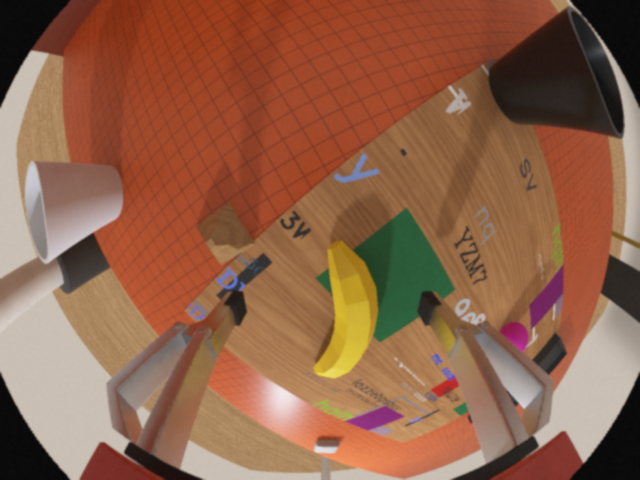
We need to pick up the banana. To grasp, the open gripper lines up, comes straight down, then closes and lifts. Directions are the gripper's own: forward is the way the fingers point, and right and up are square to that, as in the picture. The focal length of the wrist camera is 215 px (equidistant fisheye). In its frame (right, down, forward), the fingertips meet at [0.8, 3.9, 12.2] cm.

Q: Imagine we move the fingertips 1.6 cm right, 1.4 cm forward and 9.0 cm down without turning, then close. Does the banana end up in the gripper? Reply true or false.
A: false

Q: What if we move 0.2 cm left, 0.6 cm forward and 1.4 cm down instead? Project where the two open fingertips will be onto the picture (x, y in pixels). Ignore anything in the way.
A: [248, 314] and [408, 314]

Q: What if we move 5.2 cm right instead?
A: [330, 305] and [480, 294]
